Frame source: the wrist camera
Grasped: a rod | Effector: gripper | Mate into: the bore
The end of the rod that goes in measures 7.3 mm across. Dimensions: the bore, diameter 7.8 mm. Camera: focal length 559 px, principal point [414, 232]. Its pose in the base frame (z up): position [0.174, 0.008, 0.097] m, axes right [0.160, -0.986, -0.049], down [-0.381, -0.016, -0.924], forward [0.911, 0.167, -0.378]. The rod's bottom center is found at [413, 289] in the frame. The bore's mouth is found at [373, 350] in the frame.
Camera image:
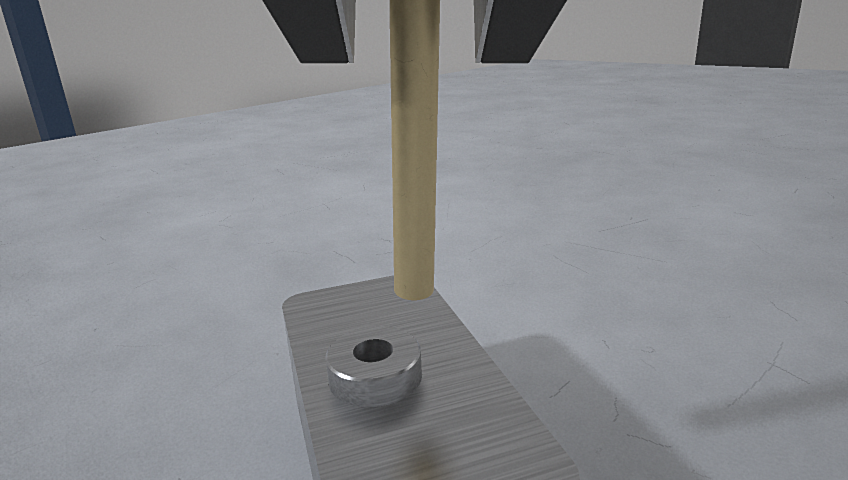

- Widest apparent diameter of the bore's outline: 41 px
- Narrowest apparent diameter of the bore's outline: 23 px
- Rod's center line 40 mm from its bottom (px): [414, 63]
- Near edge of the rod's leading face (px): [415, 300]
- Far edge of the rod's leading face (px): [412, 278]
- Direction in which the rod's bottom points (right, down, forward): [0.00, 0.89, 0.46]
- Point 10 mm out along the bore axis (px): [368, 304]
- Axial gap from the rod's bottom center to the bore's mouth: 13.3 mm
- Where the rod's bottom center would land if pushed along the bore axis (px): [417, 350]

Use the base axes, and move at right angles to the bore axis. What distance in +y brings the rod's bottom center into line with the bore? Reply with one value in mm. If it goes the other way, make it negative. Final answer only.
8.6

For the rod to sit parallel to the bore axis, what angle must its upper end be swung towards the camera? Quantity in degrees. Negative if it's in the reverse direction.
-5

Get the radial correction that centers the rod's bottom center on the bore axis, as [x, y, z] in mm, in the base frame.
[-0.6, 8.6, 0.0]

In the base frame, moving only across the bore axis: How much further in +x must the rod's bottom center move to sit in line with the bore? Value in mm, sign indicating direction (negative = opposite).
-0.6

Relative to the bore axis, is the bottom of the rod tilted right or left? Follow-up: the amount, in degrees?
Left, 3°

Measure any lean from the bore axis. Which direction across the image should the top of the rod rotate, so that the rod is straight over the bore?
Left

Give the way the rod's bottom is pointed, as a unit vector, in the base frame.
[0.08, 0.06, -0.99]

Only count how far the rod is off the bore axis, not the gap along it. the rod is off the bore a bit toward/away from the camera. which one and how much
toward, 1.4 mm

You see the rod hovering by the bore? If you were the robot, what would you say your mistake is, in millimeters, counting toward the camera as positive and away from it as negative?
+1.4 mm
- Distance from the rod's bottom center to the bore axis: 8.6 mm
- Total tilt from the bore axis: 6°
